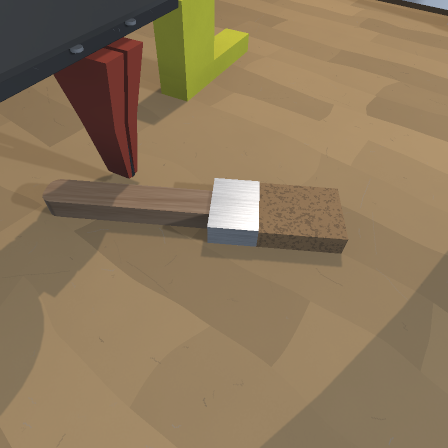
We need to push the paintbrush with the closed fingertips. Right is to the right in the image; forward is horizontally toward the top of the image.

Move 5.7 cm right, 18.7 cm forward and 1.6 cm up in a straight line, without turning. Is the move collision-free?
No
